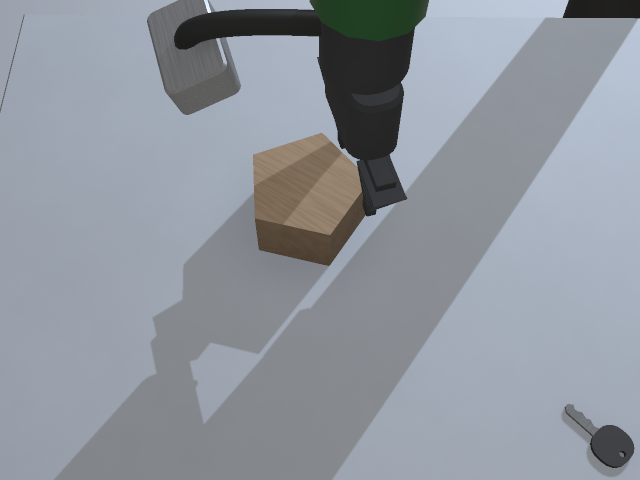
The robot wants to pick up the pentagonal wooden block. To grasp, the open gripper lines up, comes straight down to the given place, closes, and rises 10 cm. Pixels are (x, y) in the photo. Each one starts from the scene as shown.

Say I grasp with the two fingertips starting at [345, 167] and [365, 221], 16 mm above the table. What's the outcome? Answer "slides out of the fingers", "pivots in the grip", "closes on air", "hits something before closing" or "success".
slides out of the fingers

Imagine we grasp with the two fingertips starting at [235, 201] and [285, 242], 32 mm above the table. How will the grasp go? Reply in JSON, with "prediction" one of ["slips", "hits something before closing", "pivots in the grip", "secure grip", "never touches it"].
{"prediction": "slips"}
